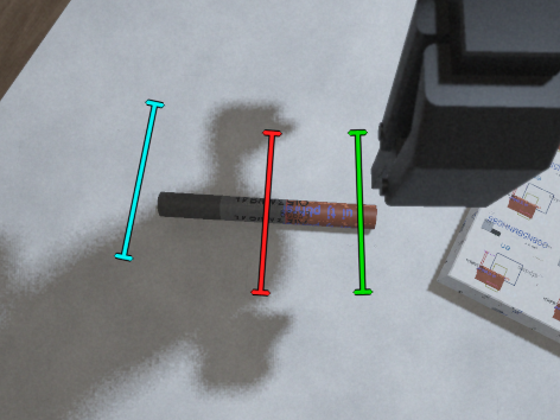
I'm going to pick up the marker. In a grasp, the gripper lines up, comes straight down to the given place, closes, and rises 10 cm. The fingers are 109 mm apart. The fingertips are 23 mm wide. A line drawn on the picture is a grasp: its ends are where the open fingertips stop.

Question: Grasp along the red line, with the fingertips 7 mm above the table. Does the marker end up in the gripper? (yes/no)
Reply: yes
